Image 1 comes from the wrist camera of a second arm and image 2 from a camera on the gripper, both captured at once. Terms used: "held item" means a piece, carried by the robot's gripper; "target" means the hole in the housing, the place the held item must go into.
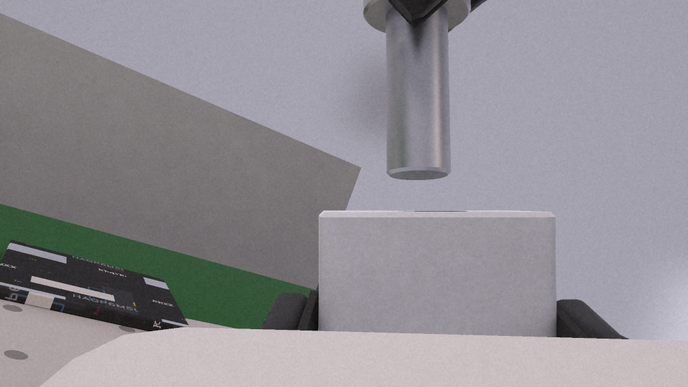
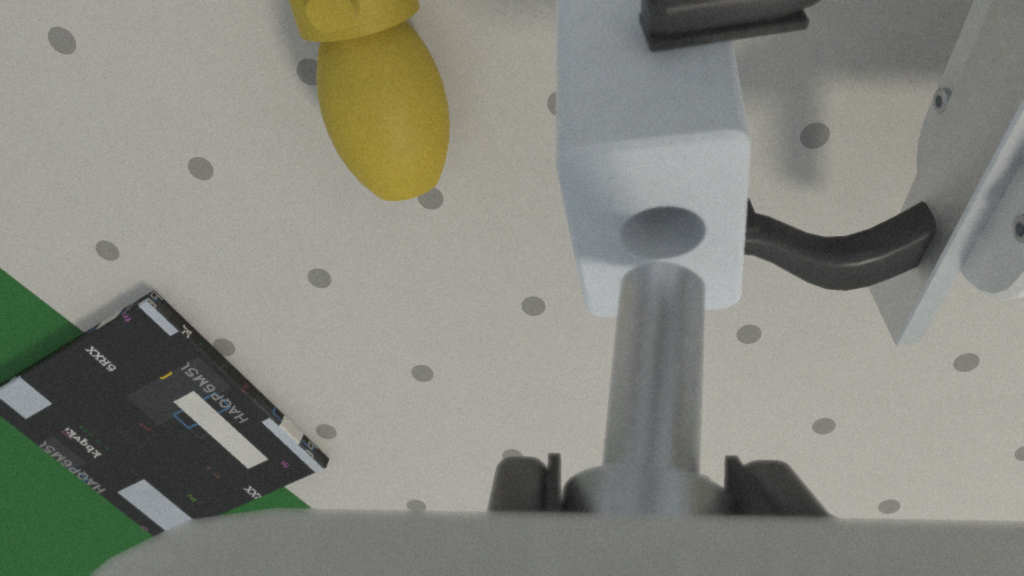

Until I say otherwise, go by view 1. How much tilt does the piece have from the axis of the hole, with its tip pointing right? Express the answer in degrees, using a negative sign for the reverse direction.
+1
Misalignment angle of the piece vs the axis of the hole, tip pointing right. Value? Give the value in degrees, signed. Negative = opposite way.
+1
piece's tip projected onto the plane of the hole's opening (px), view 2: [659, 247]
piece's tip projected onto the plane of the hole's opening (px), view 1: [418, 211]
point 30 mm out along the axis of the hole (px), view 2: [679, 418]
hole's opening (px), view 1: [436, 211]
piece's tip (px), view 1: [418, 175]
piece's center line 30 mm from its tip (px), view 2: [649, 478]
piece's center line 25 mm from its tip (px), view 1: [416, 50]
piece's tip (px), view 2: [662, 284]
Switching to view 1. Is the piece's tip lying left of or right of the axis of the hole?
left
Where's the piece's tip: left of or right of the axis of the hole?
left
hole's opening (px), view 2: [662, 233]
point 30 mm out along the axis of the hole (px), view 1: [436, 54]
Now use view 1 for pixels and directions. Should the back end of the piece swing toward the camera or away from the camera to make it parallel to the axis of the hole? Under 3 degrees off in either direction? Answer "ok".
toward
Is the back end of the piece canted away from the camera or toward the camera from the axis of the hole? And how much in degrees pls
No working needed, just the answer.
away, 7 degrees
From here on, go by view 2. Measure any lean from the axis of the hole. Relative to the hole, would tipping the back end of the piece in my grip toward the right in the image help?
Yes
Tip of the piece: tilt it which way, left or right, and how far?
7° to the left
